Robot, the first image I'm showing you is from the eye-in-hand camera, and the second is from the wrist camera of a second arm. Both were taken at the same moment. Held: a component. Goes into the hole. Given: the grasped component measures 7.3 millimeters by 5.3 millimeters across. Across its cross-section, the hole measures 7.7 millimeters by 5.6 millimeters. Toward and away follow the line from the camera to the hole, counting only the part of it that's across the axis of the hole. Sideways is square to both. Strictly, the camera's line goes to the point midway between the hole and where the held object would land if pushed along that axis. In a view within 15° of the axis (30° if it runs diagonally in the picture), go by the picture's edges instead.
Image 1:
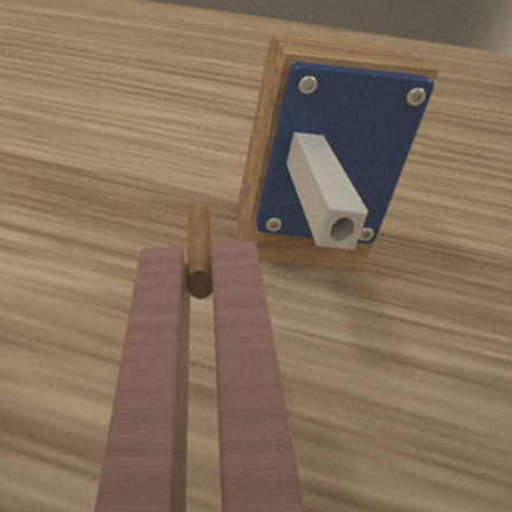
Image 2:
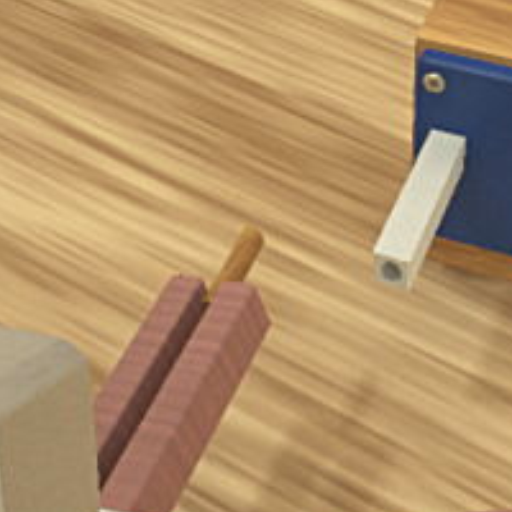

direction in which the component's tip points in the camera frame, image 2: [0.32, -0.79, 0.53]
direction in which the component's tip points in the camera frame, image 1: [0.03, -0.50, 0.87]
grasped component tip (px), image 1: (198, 213)
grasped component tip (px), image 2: (254, 236)
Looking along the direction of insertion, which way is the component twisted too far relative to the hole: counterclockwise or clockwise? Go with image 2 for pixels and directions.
counterclockwise
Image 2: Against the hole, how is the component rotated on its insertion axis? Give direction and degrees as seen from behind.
Anticlockwise 12°
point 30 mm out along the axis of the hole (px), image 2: (348, 365)
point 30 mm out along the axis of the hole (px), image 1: (384, 320)
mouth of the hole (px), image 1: (342, 230)
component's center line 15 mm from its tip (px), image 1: (199, 252)
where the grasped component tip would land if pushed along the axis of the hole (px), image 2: (257, 231)
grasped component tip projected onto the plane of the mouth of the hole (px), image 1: (198, 209)
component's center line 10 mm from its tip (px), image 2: (238, 265)
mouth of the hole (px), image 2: (391, 272)
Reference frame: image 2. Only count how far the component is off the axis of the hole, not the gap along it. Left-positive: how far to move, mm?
-34.1 mm
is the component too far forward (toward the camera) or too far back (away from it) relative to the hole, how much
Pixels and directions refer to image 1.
too far forward, 15.3 mm
